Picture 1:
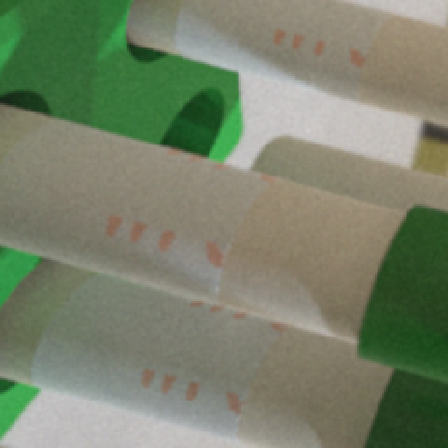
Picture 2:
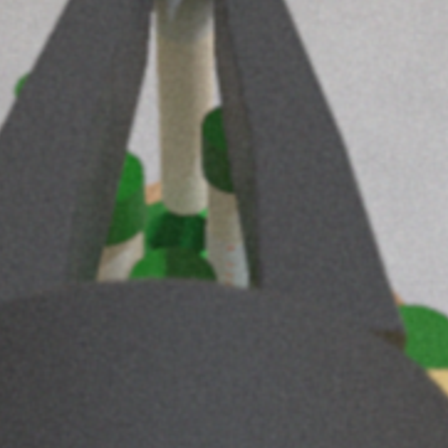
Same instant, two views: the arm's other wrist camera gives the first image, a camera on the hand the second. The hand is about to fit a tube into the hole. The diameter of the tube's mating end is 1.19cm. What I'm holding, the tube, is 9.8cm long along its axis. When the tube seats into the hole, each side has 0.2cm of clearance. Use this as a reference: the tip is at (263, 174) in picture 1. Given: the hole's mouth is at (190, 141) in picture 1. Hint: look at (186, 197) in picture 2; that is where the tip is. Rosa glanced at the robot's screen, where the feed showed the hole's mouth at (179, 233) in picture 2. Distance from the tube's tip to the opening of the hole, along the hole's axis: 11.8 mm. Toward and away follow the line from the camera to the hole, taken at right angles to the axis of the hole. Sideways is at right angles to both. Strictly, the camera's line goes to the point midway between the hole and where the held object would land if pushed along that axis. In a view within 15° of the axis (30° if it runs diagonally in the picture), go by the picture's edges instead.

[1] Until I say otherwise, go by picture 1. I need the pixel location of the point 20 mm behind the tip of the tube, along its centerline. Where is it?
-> (392, 209)
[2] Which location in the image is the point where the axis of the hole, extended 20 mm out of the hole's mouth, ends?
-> (318, 175)
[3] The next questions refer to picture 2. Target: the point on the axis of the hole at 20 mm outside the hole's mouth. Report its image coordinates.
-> (177, 170)
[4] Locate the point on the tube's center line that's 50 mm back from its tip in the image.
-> (184, 18)
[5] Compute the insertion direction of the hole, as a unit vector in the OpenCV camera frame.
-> [0.00, 0.85, 0.53]
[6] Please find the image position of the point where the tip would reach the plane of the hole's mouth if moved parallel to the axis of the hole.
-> (187, 233)
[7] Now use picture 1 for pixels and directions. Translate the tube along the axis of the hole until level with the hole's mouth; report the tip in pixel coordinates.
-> (187, 153)
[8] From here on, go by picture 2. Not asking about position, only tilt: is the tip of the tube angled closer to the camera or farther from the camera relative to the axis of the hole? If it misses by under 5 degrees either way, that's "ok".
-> ok
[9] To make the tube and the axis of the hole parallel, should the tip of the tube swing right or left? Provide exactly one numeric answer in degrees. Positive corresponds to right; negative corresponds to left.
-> 0.1
